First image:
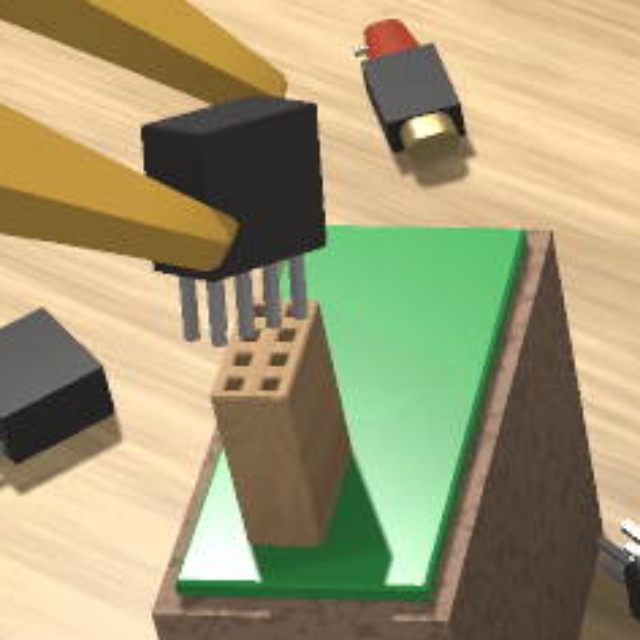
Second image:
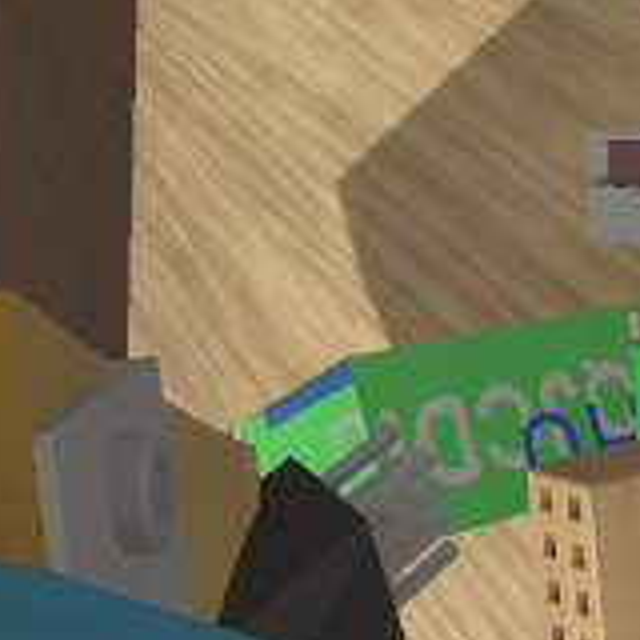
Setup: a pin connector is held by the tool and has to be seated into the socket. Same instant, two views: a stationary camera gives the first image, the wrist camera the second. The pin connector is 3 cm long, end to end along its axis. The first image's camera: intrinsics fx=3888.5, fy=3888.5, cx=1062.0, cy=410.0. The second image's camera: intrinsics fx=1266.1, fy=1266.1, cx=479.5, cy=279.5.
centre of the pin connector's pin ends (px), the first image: (246, 328)
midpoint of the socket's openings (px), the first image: (264, 346)
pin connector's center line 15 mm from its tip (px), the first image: (238, 221)
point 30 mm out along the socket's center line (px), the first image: (224, 181)
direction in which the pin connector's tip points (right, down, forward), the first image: [0.02, 0.95, 0.30]
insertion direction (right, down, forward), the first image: [0.04, 0.73, 0.68]
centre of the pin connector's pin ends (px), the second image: (425, 489)
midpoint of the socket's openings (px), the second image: (563, 573)
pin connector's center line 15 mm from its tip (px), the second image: (310, 587)
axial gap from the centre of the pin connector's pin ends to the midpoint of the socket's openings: 13.9 mm
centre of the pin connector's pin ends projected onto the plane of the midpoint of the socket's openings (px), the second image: (538, 460)
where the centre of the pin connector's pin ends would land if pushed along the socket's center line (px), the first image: (265, 404)

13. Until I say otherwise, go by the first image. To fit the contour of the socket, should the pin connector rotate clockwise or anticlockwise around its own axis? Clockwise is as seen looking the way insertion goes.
anticlockwise

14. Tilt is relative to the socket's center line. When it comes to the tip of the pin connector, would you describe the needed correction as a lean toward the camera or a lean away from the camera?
Away

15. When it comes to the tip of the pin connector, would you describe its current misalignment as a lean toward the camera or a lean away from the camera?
Toward

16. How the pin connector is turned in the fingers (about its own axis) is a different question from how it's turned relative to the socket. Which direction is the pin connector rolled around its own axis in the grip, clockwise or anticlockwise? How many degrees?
28.3 deg clockwise

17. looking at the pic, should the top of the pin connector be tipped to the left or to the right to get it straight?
left

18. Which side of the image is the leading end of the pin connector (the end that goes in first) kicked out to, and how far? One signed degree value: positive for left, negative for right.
8.6°

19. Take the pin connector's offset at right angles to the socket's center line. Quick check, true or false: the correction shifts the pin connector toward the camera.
False

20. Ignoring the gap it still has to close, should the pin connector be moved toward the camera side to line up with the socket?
No
